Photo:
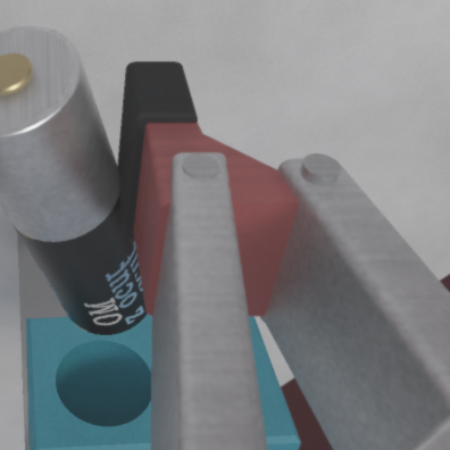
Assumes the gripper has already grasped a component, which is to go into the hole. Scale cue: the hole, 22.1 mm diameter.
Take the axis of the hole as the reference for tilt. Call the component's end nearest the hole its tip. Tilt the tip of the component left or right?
Left
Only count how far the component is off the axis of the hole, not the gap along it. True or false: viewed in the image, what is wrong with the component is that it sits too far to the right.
False
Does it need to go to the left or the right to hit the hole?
right
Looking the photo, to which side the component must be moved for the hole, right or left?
Right
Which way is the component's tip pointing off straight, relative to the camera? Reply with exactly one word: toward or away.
away
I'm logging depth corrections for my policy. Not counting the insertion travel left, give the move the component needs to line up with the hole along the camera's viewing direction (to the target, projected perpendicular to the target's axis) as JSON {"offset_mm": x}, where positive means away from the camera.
{"offset_mm": -8.1}
